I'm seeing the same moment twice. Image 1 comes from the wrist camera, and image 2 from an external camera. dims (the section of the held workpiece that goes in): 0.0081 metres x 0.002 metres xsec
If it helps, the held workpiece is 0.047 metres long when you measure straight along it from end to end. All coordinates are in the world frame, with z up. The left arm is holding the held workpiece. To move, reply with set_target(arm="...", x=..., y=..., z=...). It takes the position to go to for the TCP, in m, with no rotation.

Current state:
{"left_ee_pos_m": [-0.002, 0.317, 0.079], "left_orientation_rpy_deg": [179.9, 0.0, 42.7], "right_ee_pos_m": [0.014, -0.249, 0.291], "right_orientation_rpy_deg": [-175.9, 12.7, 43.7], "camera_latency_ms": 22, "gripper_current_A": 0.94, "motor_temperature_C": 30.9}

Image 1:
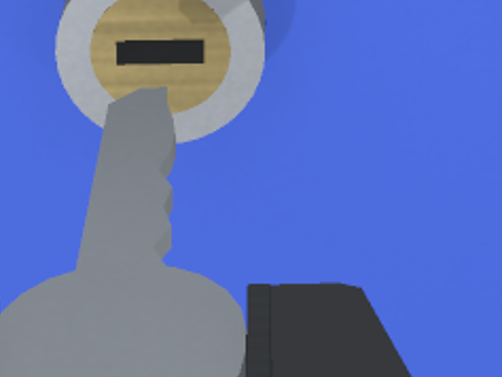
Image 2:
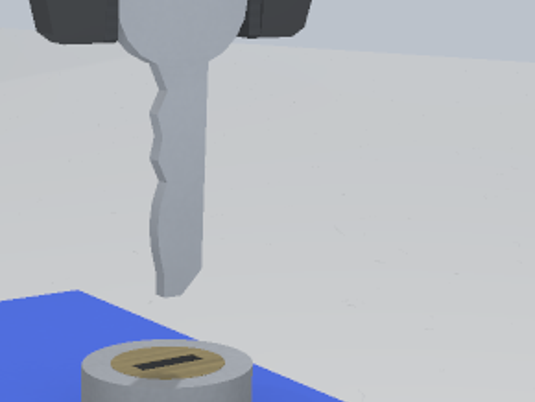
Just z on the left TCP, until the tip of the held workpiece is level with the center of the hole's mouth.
set_target(arm="left", x=-0.002, y=0.317, z=0.071)
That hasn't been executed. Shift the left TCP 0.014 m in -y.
set_target(arm="left", x=-0.002, y=0.303, z=0.079)
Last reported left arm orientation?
[179.9, 0.0, 42.7]
